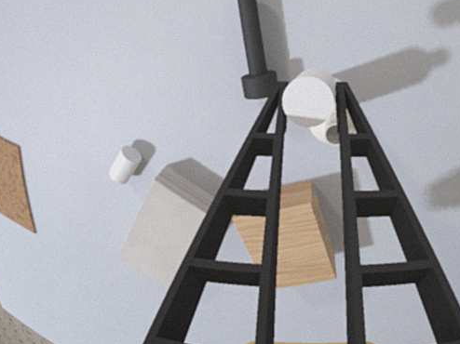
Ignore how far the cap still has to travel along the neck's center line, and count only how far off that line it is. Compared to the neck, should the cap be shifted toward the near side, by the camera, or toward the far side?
Toward the far side, 24.2 mm.
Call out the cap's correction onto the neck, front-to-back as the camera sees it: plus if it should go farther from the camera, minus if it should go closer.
+24.2 mm
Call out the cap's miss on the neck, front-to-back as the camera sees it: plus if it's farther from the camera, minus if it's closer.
-24.2 mm
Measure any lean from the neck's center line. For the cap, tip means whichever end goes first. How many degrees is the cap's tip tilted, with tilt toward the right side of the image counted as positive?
5°
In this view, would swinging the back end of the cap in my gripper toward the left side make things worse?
Yes
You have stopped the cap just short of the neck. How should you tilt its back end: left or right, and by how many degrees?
Right, 5°
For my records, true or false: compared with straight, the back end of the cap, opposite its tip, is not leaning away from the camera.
True
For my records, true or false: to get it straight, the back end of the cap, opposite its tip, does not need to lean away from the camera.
False
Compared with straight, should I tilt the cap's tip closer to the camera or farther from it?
Closer to the camera.
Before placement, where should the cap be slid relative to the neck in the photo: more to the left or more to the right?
It should be slid more to the right.
